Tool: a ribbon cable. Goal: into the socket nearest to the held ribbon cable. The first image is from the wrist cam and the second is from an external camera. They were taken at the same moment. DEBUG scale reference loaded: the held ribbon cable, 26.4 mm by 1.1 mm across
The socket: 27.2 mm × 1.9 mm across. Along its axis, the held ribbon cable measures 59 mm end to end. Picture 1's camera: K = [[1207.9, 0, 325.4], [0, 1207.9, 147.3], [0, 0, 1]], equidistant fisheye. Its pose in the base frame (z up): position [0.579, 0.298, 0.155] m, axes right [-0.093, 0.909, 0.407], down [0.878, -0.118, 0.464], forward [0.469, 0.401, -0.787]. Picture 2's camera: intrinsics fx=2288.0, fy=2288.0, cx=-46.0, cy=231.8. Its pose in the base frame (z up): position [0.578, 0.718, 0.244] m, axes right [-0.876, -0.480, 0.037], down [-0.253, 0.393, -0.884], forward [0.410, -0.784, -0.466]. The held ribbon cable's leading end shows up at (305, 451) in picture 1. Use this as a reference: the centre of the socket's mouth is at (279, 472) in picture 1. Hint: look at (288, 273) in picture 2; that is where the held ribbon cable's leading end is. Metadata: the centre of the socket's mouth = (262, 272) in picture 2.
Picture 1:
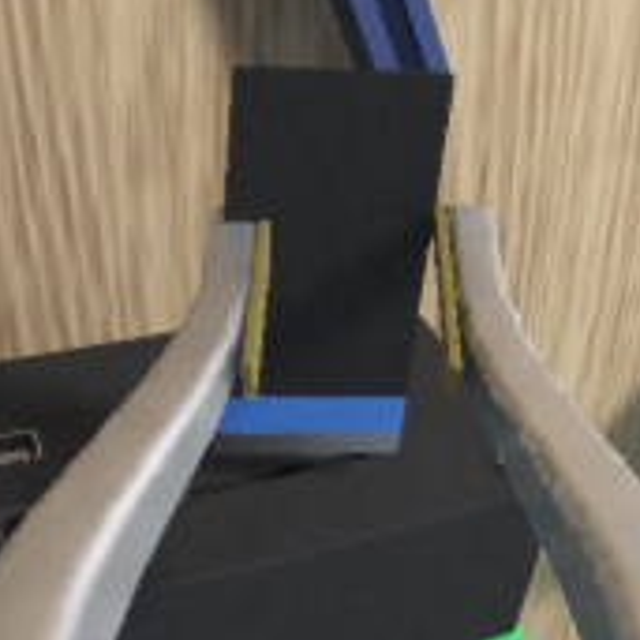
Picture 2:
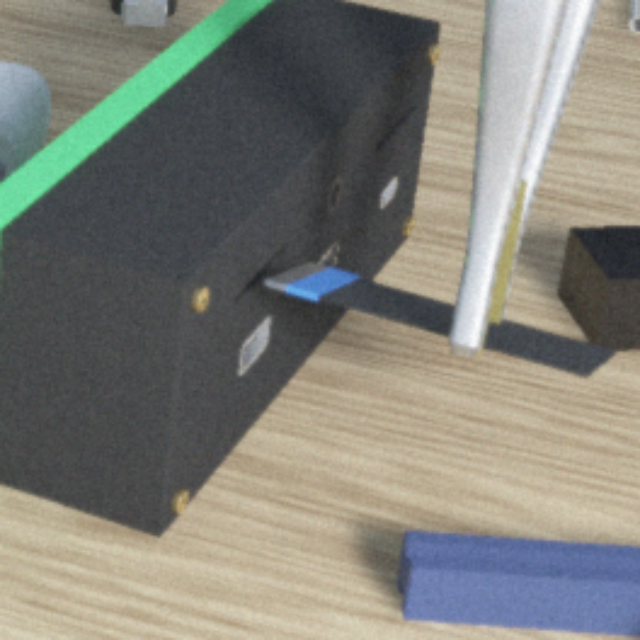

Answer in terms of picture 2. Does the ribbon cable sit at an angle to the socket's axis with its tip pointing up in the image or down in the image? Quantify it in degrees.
up, 1°

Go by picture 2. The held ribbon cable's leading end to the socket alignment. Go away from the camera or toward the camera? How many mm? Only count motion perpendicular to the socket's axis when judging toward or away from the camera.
away, 3 mm

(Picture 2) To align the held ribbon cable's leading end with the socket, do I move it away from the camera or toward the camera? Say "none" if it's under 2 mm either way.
away

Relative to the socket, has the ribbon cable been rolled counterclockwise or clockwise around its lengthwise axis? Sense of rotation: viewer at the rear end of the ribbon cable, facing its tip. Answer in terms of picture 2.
clockwise

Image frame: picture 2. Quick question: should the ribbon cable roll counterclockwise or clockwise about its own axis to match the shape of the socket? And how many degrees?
counterclockwise, 18°

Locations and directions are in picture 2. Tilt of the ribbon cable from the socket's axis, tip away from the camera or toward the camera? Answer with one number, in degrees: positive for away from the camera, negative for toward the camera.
0

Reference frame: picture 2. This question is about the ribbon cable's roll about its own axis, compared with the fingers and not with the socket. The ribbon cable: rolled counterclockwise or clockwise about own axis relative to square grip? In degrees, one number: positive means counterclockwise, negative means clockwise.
+8
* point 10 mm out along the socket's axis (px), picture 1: (284, 421)
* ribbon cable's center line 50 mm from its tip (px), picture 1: (338, 138)
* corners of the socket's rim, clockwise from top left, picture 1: (188, 487), (360, 448), (366, 456), (193, 496)
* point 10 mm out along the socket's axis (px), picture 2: (312, 286)
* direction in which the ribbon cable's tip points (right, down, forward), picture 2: [-0.88, -0.26, 0.40]
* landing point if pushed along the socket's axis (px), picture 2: (259, 265)
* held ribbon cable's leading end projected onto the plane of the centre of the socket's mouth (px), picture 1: (301, 480)

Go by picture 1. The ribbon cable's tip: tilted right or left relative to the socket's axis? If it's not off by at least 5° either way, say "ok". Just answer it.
ok

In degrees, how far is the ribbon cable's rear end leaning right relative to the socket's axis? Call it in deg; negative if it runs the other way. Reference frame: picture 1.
0

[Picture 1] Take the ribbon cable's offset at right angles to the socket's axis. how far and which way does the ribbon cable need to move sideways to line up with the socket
3 mm left

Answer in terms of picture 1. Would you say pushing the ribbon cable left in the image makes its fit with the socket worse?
No
